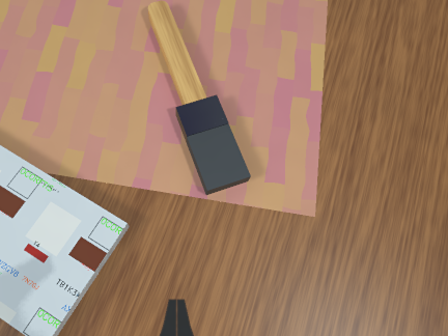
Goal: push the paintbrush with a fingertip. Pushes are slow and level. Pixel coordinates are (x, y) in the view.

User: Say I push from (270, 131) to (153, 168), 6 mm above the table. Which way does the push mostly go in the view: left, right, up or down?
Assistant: left

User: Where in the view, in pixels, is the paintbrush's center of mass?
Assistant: (194, 101)

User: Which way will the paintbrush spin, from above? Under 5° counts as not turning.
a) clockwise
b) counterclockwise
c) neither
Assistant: a
